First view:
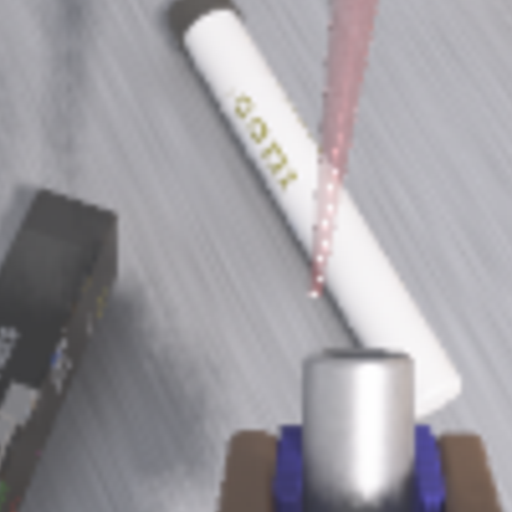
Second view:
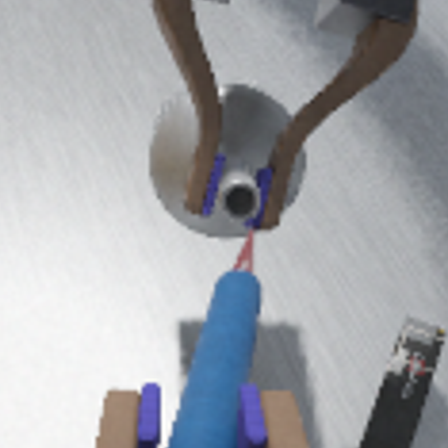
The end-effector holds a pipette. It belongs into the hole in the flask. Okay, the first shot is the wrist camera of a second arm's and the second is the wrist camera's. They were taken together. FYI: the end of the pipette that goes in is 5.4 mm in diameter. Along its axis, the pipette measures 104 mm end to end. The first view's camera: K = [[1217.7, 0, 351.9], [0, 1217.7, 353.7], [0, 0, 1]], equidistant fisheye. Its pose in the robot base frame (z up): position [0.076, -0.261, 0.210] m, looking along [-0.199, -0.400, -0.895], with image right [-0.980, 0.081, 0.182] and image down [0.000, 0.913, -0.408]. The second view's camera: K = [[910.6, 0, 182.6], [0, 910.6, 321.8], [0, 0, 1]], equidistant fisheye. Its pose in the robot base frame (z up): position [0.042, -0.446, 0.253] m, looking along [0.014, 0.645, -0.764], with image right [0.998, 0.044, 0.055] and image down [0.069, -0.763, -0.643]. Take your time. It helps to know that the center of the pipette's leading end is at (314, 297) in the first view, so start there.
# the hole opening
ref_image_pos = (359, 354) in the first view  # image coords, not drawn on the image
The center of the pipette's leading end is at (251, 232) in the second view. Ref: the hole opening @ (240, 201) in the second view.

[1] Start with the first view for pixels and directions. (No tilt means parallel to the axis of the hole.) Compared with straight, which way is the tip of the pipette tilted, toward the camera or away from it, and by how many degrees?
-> Toward the camera, 4.3°
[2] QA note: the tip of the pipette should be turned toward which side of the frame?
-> Right
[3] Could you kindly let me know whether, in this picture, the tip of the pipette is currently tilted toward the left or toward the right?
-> The tip is tilted toward the left.
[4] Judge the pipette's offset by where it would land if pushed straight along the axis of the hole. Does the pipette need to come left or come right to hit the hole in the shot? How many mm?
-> Right, 3.7 mm
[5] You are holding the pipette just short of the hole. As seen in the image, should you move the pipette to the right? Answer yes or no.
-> Yes
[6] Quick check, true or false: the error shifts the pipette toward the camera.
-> False
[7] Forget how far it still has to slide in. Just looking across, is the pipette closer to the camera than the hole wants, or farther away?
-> farther away
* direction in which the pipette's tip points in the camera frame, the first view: [-0.13, 0.99, 0.04]
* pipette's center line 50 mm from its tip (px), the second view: (232, 316)
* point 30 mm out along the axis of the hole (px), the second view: (250, 233)
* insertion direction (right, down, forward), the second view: [0.00, -0.33, 0.95]
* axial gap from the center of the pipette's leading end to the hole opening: 4.2 mm
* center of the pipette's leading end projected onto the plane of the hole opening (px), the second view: (250, 228)
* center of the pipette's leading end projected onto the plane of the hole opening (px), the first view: (314, 346)
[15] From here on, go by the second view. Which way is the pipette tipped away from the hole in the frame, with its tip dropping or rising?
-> rising
